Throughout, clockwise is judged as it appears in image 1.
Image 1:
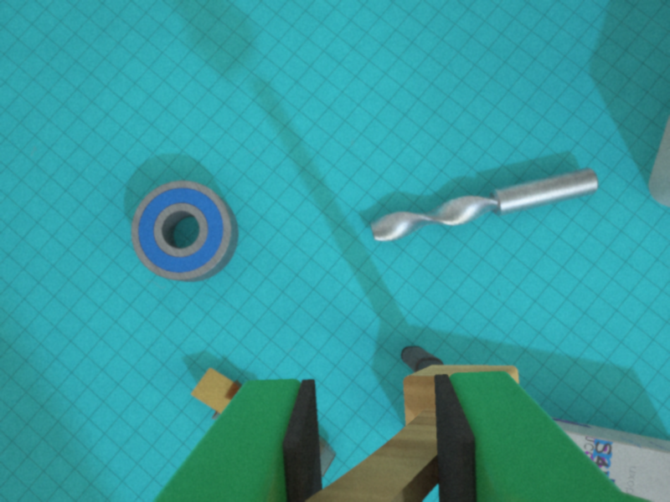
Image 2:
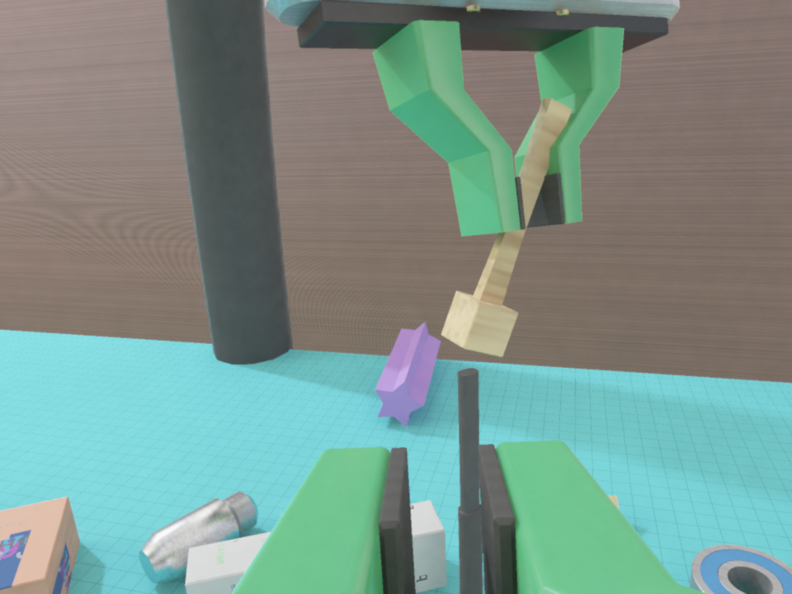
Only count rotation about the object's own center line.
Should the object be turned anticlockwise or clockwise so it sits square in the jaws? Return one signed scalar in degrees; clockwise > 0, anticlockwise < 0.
0
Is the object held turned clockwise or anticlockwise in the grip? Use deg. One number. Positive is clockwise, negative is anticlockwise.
0
